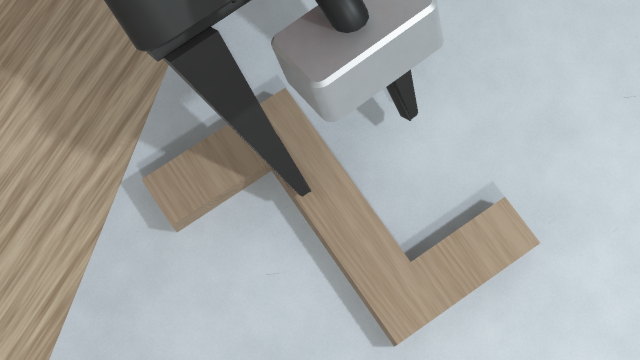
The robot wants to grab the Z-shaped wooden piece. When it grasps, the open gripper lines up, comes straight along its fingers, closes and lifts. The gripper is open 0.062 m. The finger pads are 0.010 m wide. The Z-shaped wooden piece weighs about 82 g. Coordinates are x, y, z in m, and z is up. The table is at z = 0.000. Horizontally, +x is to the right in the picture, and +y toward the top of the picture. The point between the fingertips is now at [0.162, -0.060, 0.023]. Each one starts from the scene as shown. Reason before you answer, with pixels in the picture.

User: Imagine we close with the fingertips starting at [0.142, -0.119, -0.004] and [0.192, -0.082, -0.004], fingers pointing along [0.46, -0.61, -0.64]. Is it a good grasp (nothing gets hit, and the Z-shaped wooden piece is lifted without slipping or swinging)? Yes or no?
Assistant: Open fingertips: [319, 276] and [411, 206]
Their height above the table: -0.004 m
Way in: a finger hits the table at [303, 257].
Answer: No

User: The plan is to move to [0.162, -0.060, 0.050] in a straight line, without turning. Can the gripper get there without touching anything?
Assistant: Path of the gripper's tip: [357, 153] to [360, 136]
Height above the table: 0.023 m to 0.050 m
Nothing is in the way.
Answer: Yes
